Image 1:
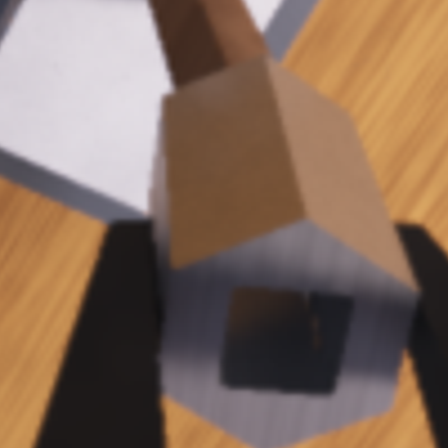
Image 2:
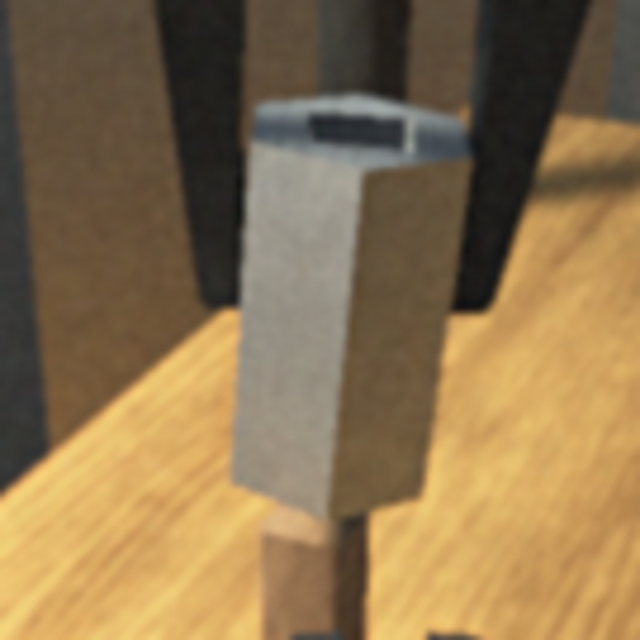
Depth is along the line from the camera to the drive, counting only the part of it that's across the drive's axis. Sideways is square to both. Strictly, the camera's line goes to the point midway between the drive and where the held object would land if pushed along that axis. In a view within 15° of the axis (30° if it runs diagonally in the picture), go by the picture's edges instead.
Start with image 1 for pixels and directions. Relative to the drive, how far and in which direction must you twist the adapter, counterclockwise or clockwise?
Twist it 23° clockwise.
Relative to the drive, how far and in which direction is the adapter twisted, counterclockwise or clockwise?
It's twisted 23° counterclockwise.
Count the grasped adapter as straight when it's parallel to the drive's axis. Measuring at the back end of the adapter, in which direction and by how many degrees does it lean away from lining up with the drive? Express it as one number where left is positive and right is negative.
+4°
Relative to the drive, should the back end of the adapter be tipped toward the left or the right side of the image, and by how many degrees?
Toward the right side, 4 degrees
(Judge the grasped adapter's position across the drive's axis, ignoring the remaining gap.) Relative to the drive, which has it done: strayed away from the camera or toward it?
toward
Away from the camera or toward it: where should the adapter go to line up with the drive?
Away from it
